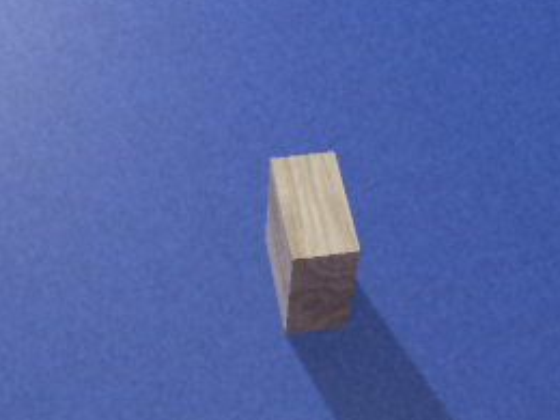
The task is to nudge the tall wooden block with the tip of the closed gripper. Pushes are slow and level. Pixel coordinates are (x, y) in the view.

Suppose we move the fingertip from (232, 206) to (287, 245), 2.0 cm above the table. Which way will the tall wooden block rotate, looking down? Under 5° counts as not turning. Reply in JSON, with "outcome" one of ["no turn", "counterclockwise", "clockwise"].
{"outcome": "clockwise"}
